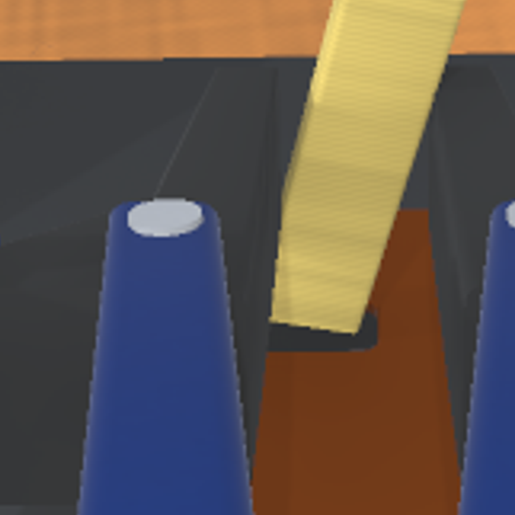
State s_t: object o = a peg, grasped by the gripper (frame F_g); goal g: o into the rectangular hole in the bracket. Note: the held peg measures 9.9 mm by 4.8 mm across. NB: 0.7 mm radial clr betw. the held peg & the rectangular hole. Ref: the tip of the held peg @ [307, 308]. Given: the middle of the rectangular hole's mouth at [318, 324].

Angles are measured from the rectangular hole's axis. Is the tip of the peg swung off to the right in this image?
No.
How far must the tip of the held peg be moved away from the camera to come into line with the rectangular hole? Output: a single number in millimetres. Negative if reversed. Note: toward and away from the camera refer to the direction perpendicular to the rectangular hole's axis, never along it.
0
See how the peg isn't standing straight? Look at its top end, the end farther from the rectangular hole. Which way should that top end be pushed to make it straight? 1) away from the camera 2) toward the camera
2
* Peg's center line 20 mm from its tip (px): [355, 148]
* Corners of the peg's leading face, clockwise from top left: [257, 282], [358, 298], [358, 334], [255, 318]
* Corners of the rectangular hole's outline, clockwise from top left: [261, 301], [377, 299], [378, 348], [258, 350]
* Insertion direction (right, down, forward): [0.01, 0.79, 0.62]
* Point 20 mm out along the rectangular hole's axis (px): [311, 170]
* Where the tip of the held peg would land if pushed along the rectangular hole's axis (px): [308, 325]
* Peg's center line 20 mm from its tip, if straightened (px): [299, 151]
